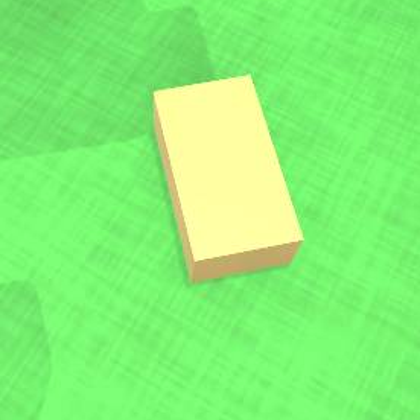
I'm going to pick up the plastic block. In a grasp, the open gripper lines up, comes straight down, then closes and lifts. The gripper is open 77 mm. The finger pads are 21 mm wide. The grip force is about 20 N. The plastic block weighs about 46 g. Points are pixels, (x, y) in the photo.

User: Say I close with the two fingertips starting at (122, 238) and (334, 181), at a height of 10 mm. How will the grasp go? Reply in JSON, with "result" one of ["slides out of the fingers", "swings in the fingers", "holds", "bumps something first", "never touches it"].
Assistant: {"result": "holds"}
